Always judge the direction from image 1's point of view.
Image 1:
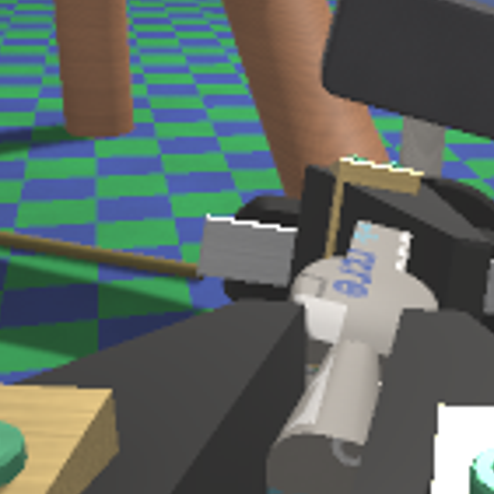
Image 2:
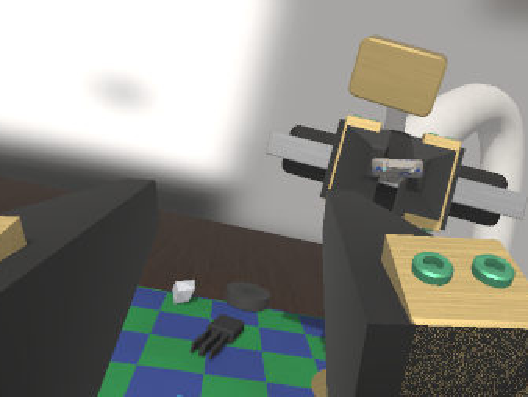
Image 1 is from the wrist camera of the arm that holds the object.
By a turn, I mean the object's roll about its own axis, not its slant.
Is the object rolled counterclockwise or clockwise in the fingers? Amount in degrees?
clockwise, 12.2 degrees
